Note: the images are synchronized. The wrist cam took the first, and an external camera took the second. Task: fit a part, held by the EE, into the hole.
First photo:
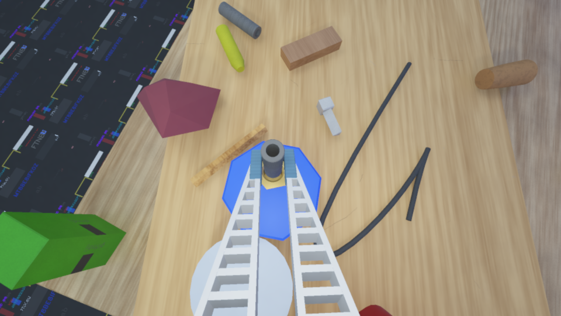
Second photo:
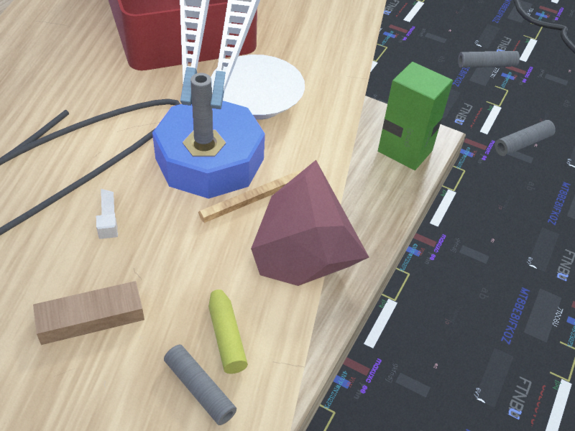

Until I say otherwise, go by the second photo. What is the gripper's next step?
It's lined up and straight, so slide it straight in.
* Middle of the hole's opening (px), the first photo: [272, 171]
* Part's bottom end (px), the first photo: [273, 169]
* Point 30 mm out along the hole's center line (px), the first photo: [272, 162]
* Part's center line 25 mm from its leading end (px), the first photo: [272, 162]
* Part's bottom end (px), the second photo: [203, 137]
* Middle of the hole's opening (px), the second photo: [204, 142]
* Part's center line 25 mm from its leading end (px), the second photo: [202, 111]
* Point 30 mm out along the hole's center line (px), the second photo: [202, 111]
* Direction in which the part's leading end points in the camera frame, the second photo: [-0.06, 0.66, 0.75]
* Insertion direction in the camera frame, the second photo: [-0.06, 0.66, 0.75]
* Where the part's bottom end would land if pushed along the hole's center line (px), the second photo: [203, 142]
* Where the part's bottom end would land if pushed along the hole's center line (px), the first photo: [273, 170]
